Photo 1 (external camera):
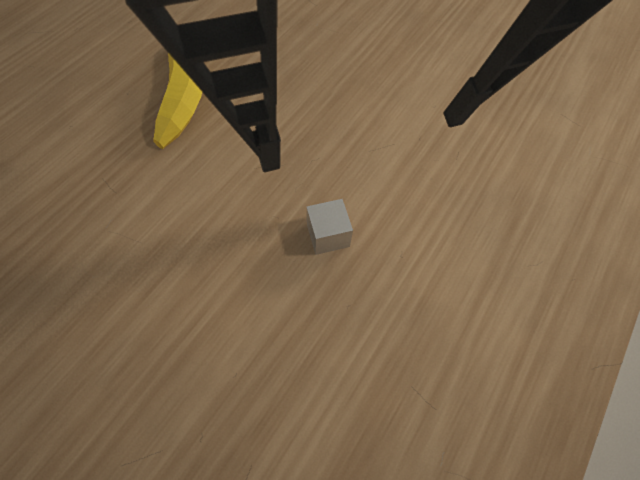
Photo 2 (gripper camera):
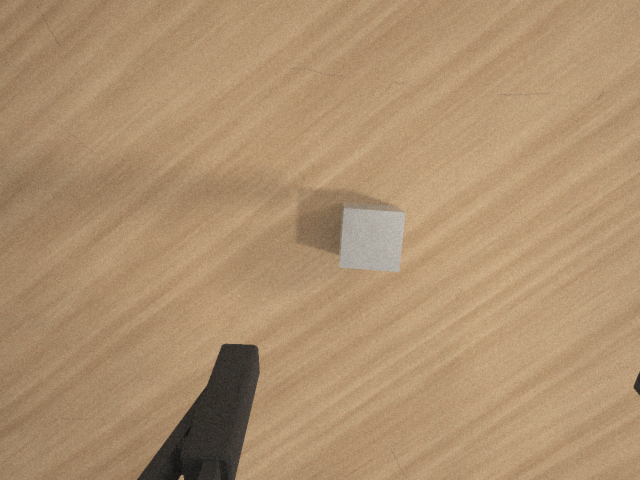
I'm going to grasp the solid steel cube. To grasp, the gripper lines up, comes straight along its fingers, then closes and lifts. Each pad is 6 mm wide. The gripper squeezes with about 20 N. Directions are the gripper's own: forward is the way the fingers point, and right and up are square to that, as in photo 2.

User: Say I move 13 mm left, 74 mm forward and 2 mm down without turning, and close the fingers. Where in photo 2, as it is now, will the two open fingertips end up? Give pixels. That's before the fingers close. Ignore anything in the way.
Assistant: (257, 228) and (474, 234)

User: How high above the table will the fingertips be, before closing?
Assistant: 39 mm

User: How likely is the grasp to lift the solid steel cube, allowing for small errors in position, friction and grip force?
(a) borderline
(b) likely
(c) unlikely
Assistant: c

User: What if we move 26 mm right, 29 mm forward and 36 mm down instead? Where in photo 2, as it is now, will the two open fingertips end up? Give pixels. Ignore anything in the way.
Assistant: (363, 390) and (627, 400)

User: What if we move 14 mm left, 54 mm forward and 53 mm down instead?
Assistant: (250, 373) and (463, 381)
